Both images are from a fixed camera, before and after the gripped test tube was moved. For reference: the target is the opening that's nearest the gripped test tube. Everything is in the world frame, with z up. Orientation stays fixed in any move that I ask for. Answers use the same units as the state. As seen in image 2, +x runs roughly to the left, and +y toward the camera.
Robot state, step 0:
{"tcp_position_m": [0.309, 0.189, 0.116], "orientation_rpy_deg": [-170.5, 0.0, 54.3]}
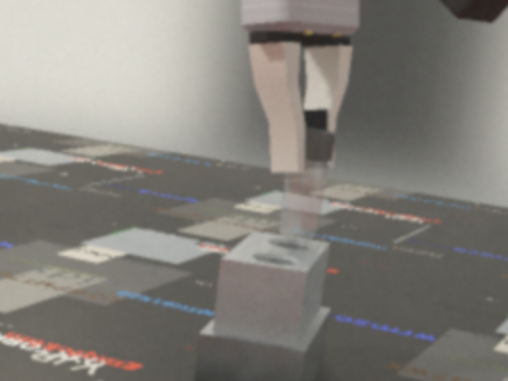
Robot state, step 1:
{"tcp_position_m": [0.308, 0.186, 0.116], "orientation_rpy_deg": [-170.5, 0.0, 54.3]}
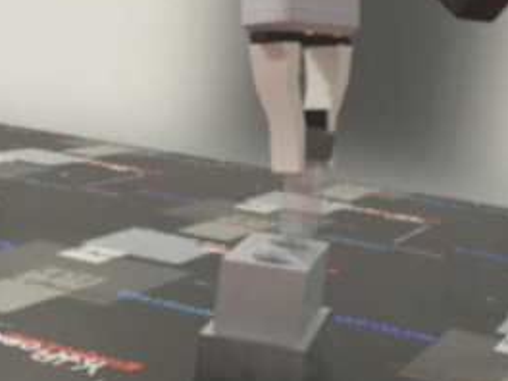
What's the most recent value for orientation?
[-170.5, 0.0, 54.3]
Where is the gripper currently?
[0.308, 0.186, 0.116]
